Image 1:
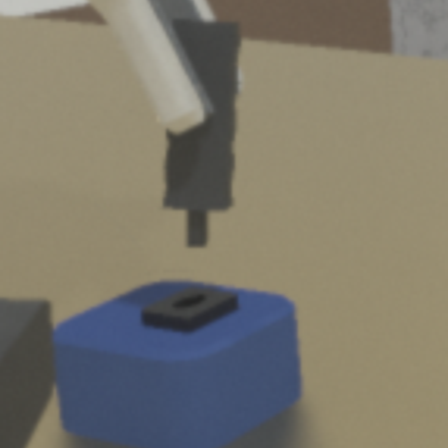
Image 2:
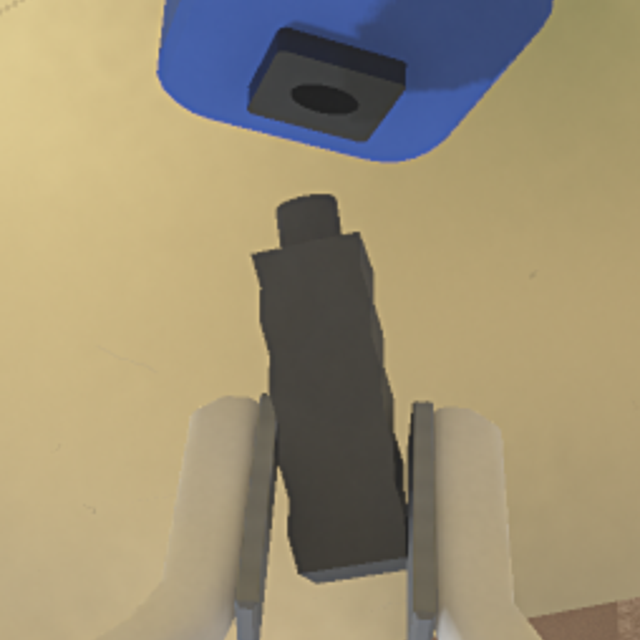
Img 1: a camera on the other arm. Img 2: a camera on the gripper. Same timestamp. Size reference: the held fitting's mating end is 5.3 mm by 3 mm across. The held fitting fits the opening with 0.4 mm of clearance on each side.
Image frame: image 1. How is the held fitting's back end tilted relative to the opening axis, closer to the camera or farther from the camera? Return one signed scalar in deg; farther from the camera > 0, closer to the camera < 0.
8
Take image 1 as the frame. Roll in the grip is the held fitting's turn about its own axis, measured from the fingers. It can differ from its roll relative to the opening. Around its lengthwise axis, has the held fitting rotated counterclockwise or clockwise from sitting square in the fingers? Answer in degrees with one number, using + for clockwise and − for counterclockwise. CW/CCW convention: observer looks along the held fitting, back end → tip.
-10
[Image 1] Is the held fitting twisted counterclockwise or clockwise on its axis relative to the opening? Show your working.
Across its tip, its midline runs from (185, 245) to (207, 246)
Matched to the opening, that would run from (188, 244) to (204, 246)
So it's rolled about 32° counterclockwise
Answer: Counterclockwise
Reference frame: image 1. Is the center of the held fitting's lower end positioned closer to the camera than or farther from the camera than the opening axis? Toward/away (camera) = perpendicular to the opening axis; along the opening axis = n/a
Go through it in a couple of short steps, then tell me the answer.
Image 1: tip at (196, 245), opening at (189, 301)
Image 2: tip at (305, 203), opening at (324, 99)
Let g be the gap along the axis, d the offset away from image 1's camera, and s the offset to the right in image 1
s ≈ 1.7 mm
In image 1 it looks 7.7 mm out along the axis: 0.95 g + 0.31 d = 7.7
In image 2 it looks -1.1 mm across the axis (right is positive): 0.93 d + 0.37 s = -1.1
Solving: g = 8.7 mm, d = -1.9 mm
Answer: Closer
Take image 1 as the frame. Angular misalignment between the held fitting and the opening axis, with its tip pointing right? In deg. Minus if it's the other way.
-8
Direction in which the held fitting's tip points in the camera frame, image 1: [-0.07, 0.99, 0.10]
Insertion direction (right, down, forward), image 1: [0.04, 0.96, 0.27]
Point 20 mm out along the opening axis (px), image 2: (312, 312)
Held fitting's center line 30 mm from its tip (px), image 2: (356, 551)
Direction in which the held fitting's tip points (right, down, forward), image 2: [-0.13, -0.96, 0.24]
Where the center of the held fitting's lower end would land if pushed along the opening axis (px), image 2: (311, 115)
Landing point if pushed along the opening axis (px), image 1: (202, 304)
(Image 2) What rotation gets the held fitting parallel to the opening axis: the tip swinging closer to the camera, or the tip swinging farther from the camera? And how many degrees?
Farther, 4°
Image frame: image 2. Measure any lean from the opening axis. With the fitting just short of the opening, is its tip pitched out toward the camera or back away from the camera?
Out toward the camera
